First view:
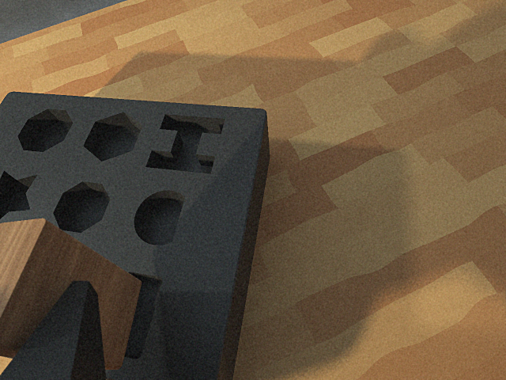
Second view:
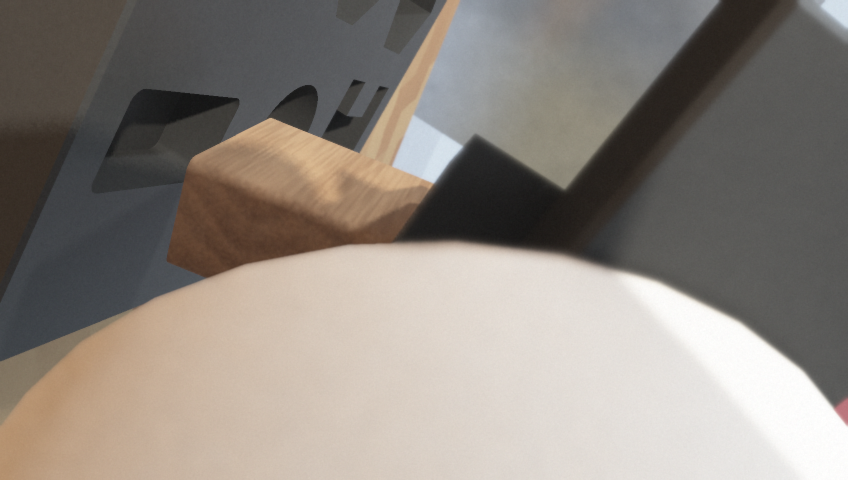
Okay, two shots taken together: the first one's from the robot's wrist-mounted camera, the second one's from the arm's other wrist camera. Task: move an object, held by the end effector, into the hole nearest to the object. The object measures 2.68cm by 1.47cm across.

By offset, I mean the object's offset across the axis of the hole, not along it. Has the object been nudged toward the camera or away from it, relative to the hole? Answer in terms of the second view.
Toward it

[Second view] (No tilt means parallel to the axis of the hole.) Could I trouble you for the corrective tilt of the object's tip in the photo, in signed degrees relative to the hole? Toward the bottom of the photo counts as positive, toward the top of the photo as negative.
-12°

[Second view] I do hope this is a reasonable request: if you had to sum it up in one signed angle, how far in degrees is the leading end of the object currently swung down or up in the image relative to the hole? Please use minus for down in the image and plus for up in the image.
-12°

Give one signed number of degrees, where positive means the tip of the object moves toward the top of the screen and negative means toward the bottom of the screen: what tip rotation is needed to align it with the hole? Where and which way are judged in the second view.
12

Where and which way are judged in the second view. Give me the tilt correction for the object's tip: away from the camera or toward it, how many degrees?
Away from the camera, 3°

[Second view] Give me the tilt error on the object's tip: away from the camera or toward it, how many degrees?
Toward the camera, 3°

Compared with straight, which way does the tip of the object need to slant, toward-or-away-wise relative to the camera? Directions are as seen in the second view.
Away from the camera
